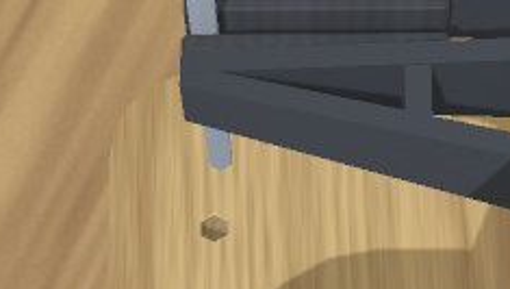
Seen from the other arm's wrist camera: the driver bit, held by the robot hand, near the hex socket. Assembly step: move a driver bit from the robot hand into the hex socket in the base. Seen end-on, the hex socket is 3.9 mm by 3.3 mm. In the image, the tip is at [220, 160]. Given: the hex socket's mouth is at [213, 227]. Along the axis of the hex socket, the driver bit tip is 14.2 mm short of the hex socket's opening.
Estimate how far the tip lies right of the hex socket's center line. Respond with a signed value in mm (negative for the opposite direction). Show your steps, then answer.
Tip at [220, 160], hex socket at [213, 227]
Gap along the axis ≈ 14.2 mm
Pushed straight in, it lands at [228, 224]
Its miss has a component of 15.1 px right
Scale that way ≈ 7.81 px/mm
Offset = 15.1 / 7.81 = 1.9 mm
Answer: 1.9
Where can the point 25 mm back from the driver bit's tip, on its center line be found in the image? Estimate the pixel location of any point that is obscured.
[203, 20]
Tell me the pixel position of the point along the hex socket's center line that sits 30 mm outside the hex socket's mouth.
[192, 78]
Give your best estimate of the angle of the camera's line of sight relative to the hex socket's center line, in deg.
32°
